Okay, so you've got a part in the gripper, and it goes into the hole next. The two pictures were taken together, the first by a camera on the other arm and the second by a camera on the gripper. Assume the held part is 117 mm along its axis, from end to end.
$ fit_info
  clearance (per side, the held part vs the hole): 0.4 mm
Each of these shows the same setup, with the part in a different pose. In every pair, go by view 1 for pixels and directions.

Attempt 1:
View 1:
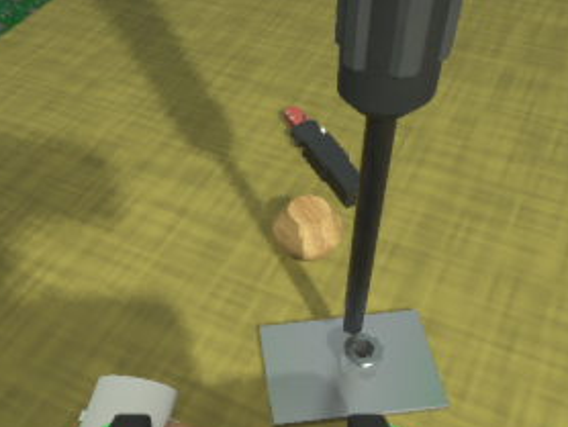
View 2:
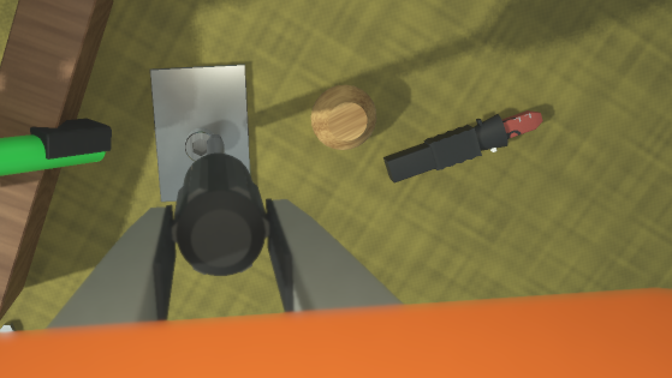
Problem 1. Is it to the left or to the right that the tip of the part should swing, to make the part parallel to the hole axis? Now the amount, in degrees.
left, 1.8 degrees
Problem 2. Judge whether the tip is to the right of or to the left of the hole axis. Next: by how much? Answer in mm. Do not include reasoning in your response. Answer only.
left, 4.3 mm
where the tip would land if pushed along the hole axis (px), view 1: x=351, y=333
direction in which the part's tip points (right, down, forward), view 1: [0.06, 0.57, 0.82]
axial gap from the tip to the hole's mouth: 3.0 mm

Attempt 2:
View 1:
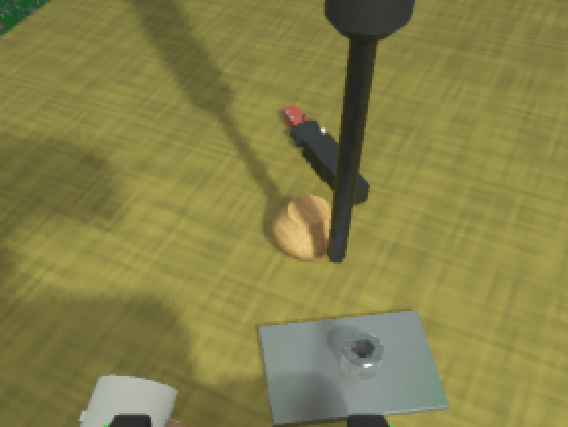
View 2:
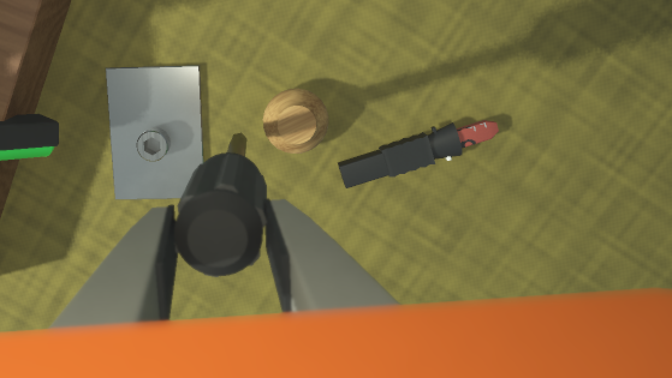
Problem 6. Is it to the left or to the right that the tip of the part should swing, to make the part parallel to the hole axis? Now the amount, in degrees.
0.0 degrees
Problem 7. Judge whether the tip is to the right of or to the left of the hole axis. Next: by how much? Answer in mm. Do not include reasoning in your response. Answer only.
left, 12.5 mm
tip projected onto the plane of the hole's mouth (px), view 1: x=334, y=265
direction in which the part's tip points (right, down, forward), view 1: [0.04, 0.55, 0.83]
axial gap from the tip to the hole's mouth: 4.0 mm

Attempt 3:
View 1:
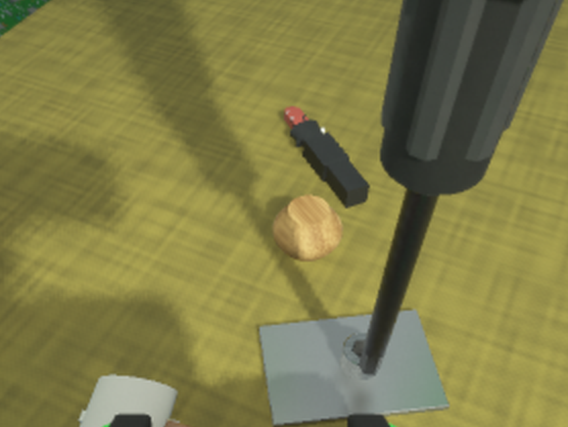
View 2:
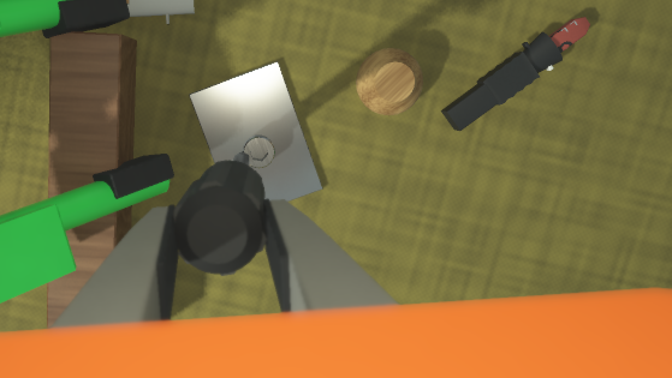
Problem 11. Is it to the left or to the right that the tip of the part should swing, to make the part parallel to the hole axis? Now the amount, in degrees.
right, 1.1 degrees
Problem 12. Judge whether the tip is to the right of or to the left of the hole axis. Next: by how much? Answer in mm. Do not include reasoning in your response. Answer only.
right, 2.8 mm
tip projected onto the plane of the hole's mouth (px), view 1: x=368, y=367
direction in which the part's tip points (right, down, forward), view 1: [0.03, 0.51, 0.86]
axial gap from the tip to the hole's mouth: 0.3 mm

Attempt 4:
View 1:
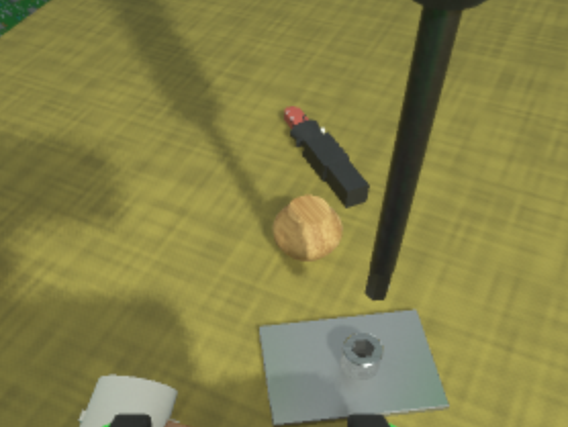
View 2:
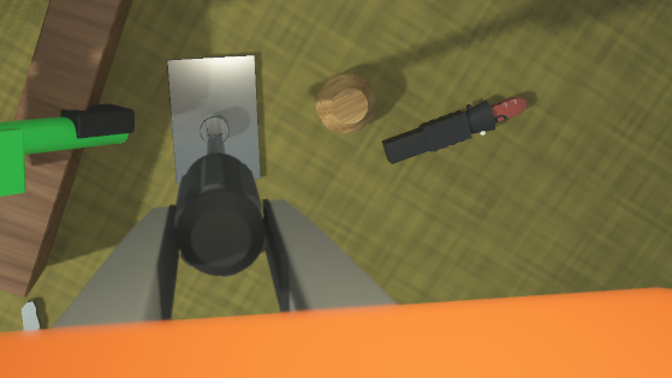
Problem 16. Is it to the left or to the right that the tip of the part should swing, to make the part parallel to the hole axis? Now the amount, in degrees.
0.0 degrees
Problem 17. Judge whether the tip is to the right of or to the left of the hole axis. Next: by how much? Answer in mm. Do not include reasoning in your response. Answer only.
0.0 mm
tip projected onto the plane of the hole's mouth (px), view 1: x=363, y=348
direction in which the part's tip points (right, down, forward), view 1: [0.04, 0.55, 0.83]
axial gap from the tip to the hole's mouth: 24.7 mm

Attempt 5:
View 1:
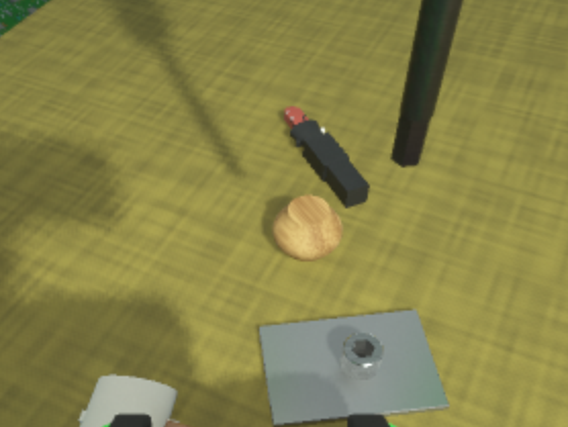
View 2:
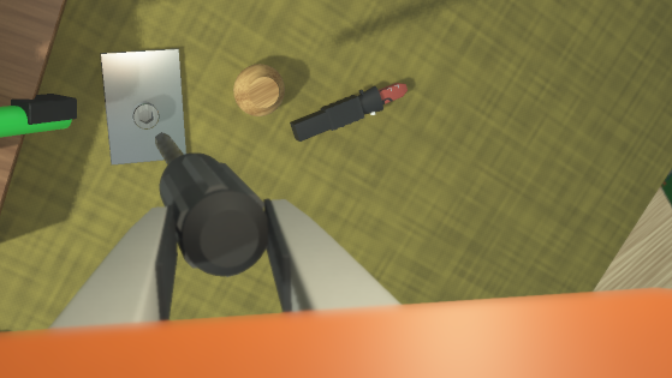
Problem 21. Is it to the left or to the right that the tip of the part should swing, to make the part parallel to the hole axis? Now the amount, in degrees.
0.0 degrees
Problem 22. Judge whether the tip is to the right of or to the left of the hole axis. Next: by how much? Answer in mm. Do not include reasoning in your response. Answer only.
left, 0.3 mm
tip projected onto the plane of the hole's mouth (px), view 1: x=362, y=348
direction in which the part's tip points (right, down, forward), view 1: [0.04, 0.55, 0.83]
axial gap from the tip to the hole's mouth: 64.6 mm
